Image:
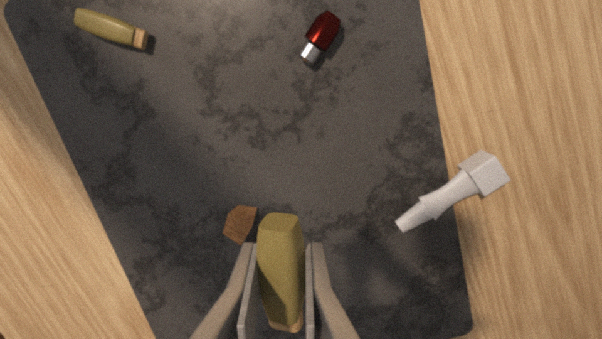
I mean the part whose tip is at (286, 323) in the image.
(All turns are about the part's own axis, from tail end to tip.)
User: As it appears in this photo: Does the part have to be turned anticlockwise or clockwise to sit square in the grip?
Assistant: Anticlockwise
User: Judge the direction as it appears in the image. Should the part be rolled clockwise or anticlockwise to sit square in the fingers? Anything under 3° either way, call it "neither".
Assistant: Anticlockwise
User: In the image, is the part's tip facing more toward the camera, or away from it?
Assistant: Away
